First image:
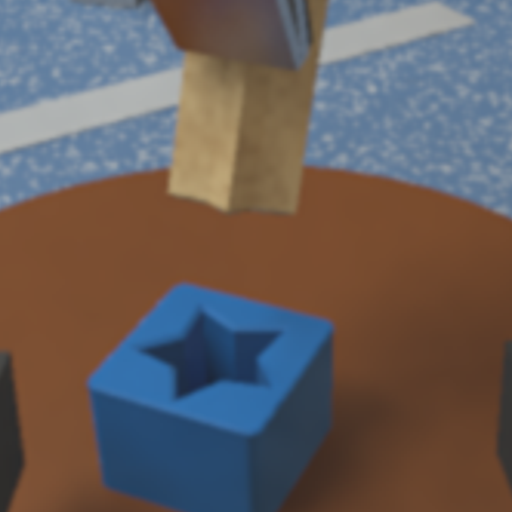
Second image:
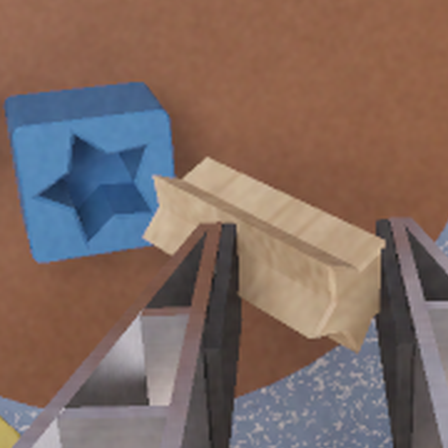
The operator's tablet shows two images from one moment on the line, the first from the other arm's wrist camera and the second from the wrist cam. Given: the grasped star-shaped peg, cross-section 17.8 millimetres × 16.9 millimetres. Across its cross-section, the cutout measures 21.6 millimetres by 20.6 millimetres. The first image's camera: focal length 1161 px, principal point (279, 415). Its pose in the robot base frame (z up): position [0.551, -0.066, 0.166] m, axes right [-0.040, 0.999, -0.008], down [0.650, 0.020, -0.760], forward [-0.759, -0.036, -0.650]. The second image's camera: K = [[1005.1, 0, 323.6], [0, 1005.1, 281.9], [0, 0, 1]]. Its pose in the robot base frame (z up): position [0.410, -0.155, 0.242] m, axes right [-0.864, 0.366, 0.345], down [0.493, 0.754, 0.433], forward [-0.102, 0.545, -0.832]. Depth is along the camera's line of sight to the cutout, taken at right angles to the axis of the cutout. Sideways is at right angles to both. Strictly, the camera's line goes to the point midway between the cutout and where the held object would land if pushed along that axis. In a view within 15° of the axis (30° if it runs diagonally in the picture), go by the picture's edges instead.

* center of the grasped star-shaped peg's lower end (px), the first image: (233, 202)
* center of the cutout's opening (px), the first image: (214, 351)
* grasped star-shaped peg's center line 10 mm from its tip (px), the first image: (243, 131)
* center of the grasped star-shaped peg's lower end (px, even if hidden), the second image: (182, 205)
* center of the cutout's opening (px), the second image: (100, 188)
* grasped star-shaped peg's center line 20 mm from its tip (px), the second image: (253, 243)
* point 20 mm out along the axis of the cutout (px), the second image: (119, 230)
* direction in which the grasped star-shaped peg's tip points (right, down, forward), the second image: [-0.66, -0.35, 0.67]
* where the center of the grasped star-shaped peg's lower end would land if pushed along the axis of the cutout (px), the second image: (160, 170)
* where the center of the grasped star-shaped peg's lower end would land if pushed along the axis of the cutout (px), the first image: (237, 306)
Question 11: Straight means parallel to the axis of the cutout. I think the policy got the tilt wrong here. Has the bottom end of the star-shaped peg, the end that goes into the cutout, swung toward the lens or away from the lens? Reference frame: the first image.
toward
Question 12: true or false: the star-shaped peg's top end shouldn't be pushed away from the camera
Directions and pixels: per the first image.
true
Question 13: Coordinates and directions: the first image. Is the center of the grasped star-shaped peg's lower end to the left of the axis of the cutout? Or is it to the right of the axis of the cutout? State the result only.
right
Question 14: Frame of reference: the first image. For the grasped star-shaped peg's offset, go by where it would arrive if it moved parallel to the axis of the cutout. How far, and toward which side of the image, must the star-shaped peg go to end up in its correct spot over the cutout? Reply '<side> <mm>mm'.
left 3.8mm
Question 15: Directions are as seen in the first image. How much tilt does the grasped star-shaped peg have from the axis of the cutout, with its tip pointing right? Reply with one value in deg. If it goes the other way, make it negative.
-10.2
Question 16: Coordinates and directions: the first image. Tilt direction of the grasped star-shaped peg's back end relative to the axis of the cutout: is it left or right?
right
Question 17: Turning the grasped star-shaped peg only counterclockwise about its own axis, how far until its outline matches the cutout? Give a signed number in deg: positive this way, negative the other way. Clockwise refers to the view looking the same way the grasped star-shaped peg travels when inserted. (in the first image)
-19.2
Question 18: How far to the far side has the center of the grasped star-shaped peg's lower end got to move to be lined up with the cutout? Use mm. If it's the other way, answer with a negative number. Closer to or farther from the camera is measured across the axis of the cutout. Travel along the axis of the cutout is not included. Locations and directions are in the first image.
-10.9
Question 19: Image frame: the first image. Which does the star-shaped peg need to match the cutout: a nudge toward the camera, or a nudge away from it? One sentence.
It needs a nudge toward the camera.
